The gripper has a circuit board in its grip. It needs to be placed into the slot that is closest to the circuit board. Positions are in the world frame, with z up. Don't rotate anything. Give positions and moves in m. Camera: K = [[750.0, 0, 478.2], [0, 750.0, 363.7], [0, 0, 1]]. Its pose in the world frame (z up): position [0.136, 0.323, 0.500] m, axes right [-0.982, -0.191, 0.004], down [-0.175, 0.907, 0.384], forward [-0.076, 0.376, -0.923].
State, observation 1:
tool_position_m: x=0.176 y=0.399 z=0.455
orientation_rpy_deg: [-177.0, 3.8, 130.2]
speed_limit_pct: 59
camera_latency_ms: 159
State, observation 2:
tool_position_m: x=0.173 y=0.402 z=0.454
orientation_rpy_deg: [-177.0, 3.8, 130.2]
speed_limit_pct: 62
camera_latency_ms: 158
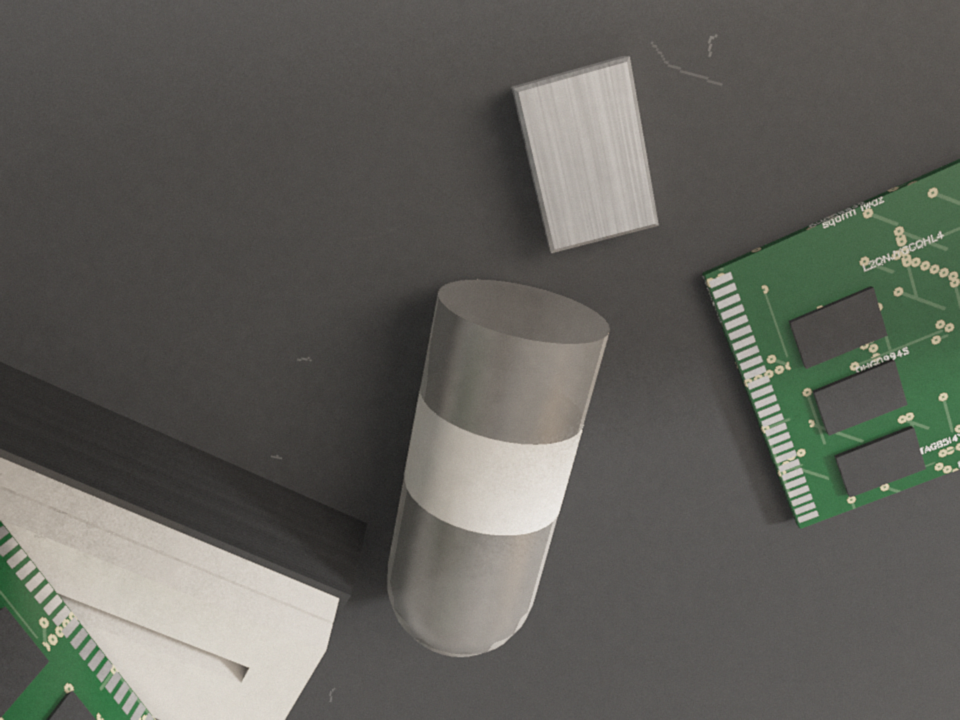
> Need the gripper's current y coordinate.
0.402 m
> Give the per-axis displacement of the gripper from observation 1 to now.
x=-0.003 y=0.003 z=-0.001
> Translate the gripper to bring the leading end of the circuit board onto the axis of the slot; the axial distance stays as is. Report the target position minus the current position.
x=0.006 y=-0.003 z=0.000
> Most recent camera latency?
158 ms
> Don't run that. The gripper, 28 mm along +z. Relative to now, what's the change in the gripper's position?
x=0.000 y=0.000 z=0.028
